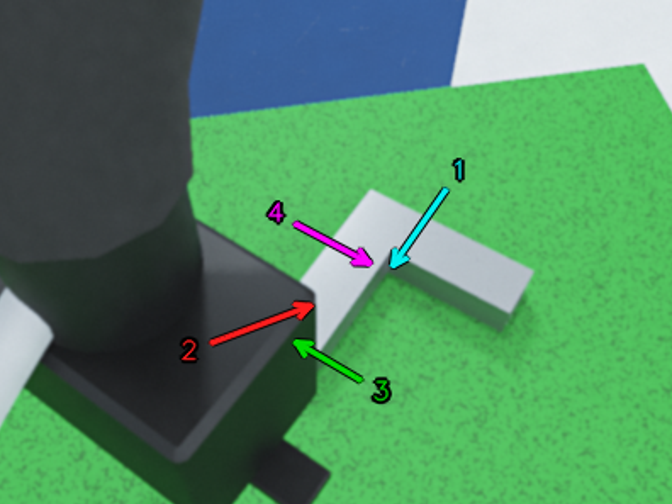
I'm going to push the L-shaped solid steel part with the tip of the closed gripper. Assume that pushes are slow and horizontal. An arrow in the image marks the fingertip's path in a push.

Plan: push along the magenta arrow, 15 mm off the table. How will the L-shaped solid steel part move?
It slides along with almost no turn.

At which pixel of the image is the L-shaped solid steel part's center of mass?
(389, 276)

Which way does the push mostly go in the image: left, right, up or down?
right

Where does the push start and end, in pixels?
From (296, 224) to (368, 262)
